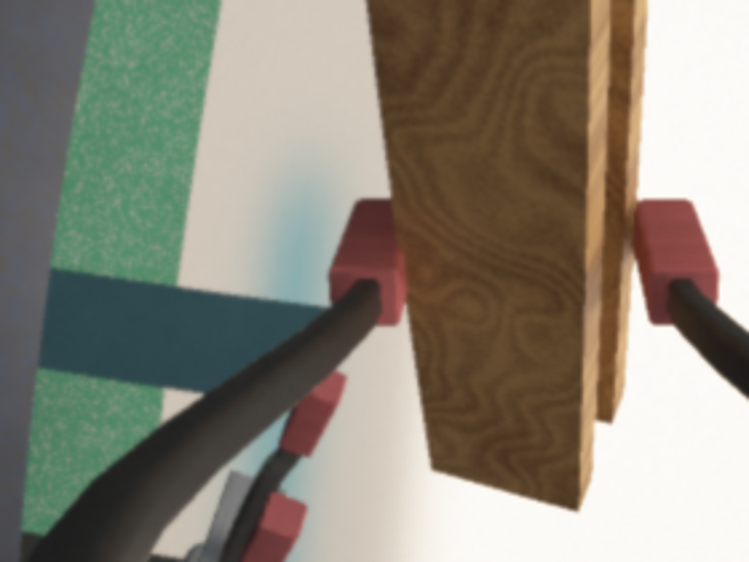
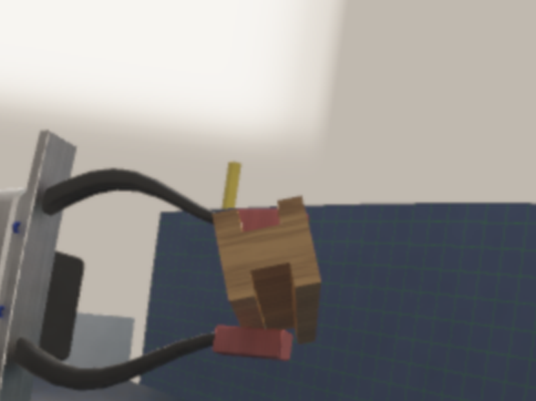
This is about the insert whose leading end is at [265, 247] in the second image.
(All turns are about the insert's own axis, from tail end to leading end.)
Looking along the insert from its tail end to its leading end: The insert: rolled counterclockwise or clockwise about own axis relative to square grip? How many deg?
clockwise, 20°
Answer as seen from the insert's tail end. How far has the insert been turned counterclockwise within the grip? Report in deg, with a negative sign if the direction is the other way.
-20
